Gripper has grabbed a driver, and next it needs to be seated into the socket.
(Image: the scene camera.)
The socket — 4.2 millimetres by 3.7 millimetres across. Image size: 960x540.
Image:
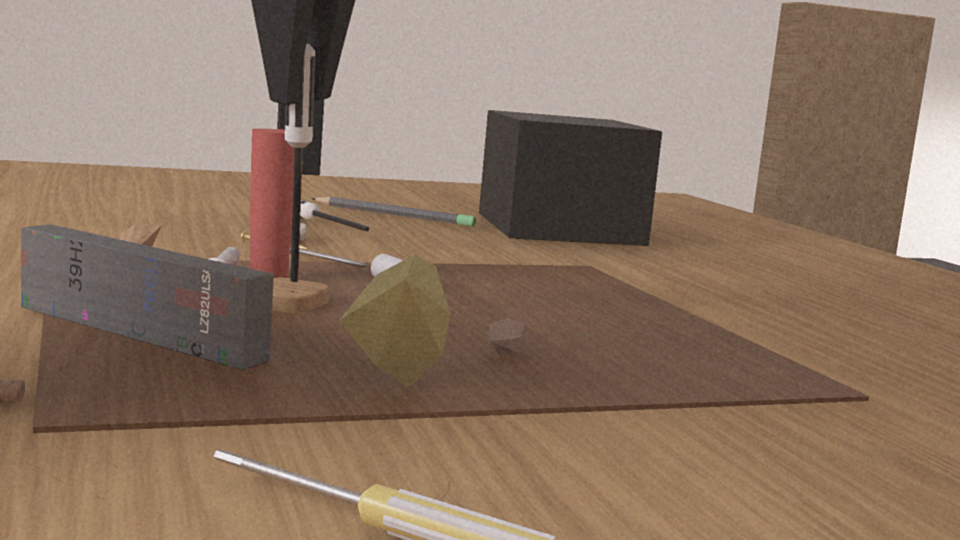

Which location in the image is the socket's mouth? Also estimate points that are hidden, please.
x=294, y=291
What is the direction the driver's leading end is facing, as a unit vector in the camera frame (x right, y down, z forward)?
[-0.08, 0.95, 0.31]
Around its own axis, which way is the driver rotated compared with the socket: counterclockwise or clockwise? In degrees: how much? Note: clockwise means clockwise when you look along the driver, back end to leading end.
Can't tell exactly from this view: probably between 21 degrees clockwise and 34 degrees counterclockwise. I'd look again from closer, or from another side.
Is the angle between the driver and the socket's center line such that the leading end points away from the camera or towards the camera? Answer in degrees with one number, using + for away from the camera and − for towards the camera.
7
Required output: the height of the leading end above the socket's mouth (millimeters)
4.5 mm
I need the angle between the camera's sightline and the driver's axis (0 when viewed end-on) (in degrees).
71 degrees
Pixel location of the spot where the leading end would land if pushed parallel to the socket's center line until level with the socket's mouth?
x=293, y=290
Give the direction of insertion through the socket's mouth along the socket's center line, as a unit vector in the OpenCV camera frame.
[-0.09, 0.98, 0.19]
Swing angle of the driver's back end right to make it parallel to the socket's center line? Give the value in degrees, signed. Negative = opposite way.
1
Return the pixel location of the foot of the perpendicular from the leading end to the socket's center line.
x=294, y=282
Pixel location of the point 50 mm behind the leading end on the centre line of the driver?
x=297, y=179
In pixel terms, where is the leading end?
x=294, y=281
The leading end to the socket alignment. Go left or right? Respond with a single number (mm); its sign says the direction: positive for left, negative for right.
-0.1
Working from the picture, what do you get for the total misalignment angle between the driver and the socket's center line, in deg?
7 degrees
